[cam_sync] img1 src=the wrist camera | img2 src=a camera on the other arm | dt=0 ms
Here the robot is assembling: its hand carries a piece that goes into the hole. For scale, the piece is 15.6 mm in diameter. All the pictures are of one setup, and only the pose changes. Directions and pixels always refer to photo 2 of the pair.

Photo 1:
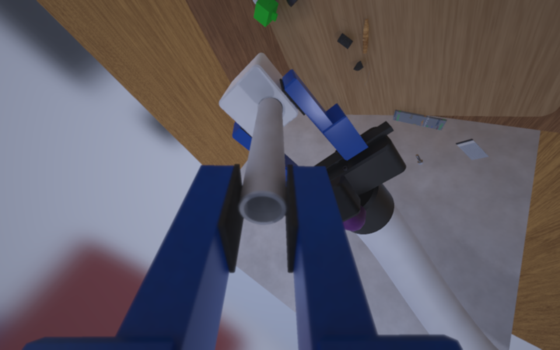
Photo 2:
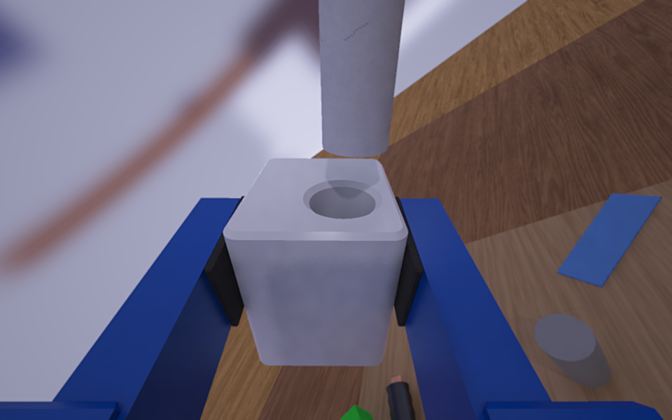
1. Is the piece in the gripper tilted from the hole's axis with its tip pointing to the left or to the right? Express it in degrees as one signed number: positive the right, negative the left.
0

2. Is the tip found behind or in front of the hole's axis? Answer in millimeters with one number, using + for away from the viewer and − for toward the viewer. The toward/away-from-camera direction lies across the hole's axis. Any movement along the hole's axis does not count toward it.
+4

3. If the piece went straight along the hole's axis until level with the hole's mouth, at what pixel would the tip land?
[352, 190]

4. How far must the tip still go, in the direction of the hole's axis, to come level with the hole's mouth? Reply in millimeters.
12 mm

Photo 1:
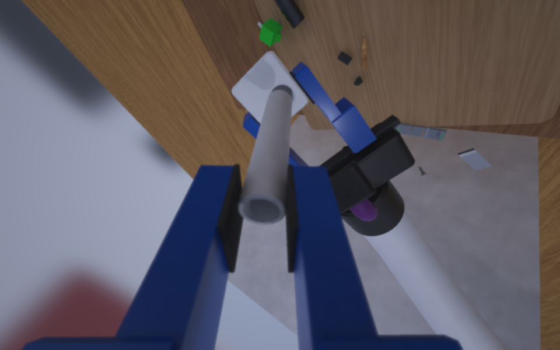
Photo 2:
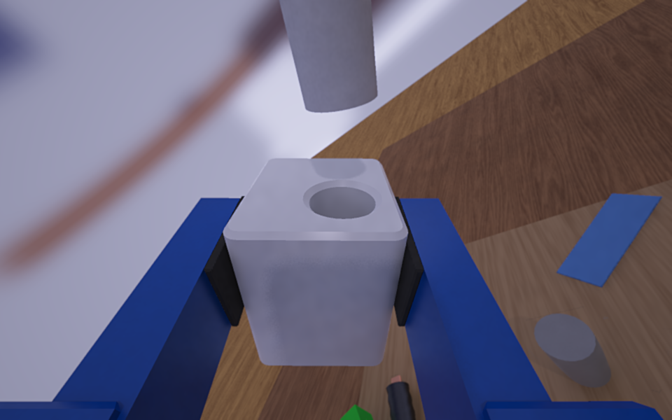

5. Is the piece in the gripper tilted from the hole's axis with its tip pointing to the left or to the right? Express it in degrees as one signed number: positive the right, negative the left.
+10

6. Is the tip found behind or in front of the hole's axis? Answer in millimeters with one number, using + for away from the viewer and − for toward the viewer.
+2

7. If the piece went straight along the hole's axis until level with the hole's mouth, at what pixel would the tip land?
[339, 192]

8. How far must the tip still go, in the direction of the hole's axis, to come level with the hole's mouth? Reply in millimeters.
22 mm

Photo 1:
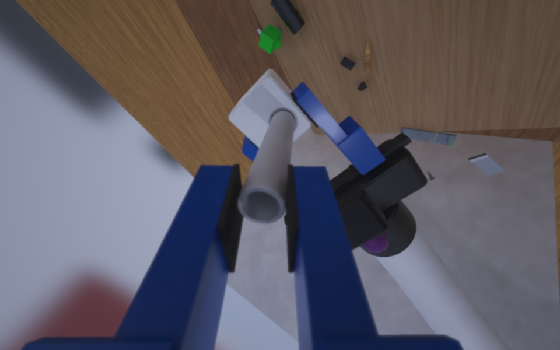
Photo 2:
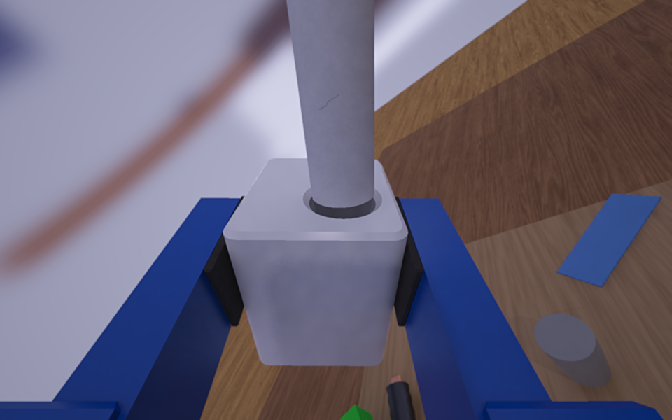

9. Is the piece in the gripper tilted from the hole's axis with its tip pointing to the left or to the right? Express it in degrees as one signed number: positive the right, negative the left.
+5

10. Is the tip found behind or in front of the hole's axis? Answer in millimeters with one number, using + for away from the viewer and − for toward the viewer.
0

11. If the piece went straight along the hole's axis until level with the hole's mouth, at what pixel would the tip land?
[343, 196]

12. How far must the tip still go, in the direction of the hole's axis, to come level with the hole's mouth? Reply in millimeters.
1 mm

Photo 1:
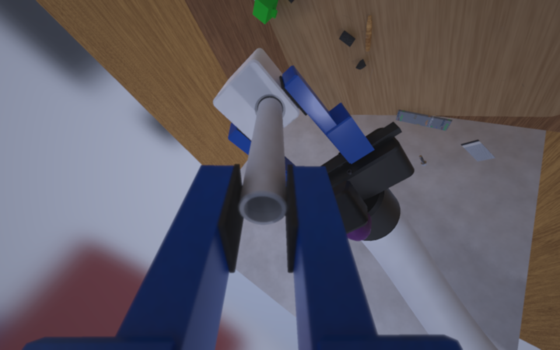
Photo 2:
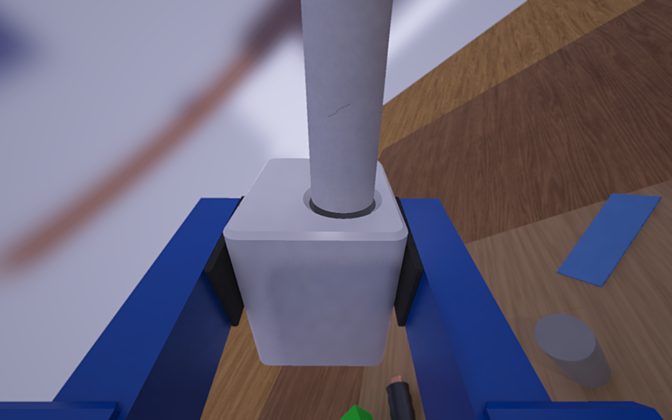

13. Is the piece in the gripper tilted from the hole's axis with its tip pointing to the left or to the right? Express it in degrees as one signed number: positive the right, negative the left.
0

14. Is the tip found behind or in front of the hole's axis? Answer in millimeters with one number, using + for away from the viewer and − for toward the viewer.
0

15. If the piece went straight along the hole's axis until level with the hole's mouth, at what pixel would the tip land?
[342, 196]

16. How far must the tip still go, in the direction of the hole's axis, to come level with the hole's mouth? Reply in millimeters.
0 mm

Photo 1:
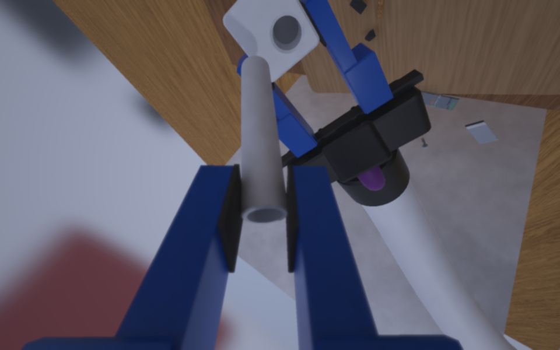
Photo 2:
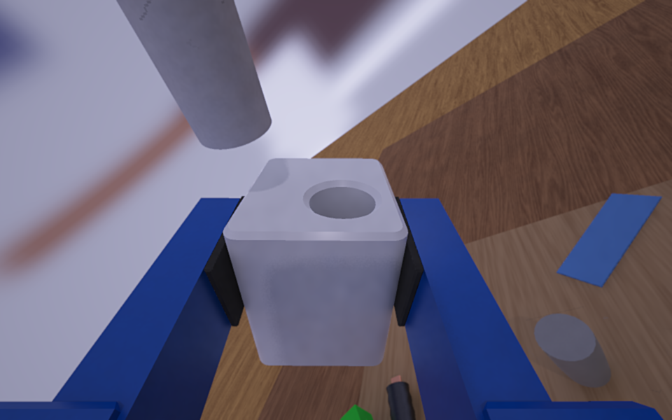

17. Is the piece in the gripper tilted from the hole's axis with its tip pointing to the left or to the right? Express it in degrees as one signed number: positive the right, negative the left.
+9

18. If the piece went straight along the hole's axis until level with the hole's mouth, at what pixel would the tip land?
[250, 197]

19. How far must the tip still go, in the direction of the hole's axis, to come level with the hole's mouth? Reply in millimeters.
17 mm

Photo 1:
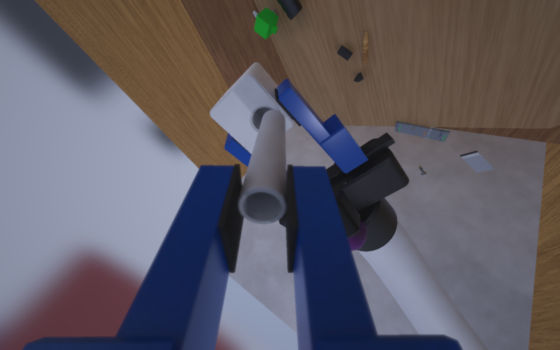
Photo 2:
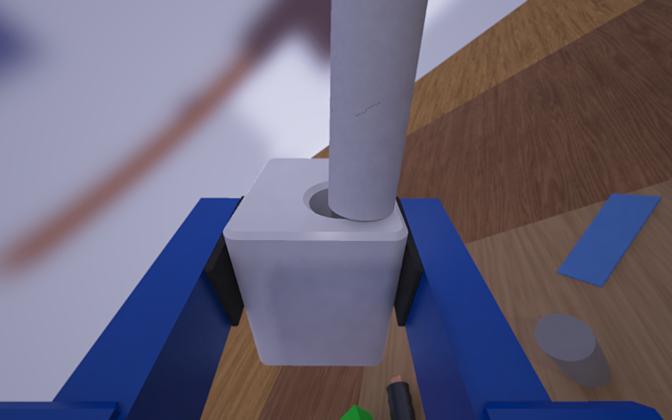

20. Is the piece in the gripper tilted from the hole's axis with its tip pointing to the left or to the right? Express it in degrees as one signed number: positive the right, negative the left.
-1

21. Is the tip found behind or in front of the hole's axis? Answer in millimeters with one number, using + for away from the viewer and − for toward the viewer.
-4

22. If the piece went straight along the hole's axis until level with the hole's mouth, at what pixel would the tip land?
[360, 205]

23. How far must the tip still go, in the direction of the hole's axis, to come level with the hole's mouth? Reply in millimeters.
1 mm
